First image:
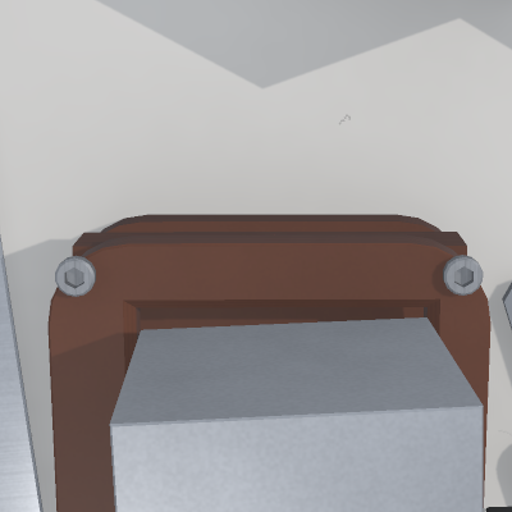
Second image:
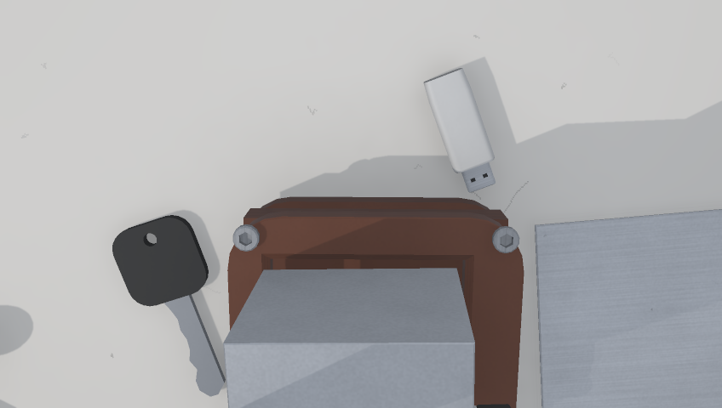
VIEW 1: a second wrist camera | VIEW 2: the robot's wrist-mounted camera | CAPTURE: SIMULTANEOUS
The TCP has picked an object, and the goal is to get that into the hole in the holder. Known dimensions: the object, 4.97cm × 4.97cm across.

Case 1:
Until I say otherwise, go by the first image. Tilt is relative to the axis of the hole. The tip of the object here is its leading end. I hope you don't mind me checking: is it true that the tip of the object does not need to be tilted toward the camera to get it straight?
No
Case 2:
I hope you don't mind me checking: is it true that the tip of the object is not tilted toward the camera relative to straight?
Yes
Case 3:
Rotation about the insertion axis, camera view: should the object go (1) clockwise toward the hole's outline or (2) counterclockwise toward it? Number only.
1
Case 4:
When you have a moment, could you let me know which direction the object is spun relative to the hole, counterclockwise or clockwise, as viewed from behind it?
Counterclockwise
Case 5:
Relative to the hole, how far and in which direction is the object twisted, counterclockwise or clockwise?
It's twisted 2° counterclockwise.
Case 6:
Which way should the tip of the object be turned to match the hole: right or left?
Right
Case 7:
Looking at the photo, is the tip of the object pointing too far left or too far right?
It's pointing too far left.
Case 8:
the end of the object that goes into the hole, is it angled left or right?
left
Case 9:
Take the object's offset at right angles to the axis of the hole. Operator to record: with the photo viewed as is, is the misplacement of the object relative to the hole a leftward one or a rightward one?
Rightward
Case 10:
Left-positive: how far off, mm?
-1 mm
